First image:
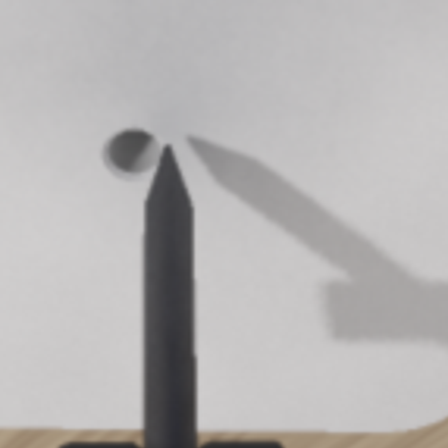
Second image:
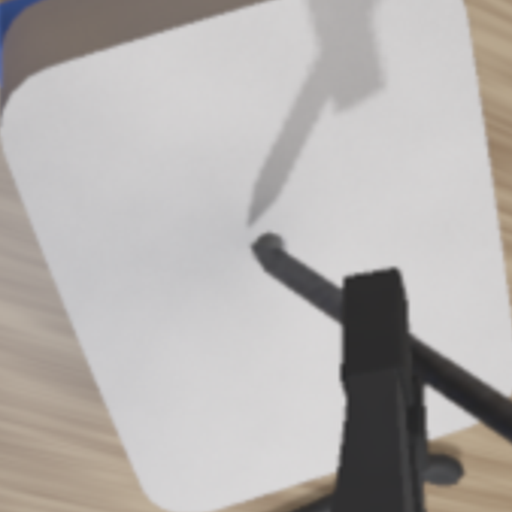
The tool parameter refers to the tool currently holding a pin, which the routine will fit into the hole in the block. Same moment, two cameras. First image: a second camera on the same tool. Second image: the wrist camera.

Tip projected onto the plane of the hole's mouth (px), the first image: (167, 131)
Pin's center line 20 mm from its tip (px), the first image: (169, 315)
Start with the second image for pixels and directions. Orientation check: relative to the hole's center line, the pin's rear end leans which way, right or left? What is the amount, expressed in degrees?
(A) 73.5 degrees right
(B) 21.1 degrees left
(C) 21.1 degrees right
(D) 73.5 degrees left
C
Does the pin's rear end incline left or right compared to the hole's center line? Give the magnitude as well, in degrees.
21.1 degrees right
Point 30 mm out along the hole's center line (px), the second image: (307, 344)
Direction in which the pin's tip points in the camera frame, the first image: [-0.01, -0.91, 0.41]
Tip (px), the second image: (251, 245)
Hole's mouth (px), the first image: (134, 155)
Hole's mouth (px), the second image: (269, 248)
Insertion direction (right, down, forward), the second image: [-0.25, -0.50, 0.83]
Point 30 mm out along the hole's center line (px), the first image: (127, 343)
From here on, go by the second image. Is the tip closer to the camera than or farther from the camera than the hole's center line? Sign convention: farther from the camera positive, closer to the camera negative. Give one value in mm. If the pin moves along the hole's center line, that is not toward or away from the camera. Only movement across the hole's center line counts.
-4
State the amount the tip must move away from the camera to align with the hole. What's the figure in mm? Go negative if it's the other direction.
4
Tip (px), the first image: (167, 146)
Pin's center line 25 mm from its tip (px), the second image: (332, 300)
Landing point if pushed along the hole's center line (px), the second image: (248, 237)
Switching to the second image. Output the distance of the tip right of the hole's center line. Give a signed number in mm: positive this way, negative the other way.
-3
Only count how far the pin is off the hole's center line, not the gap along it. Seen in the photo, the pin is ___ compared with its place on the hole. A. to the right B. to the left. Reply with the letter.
B
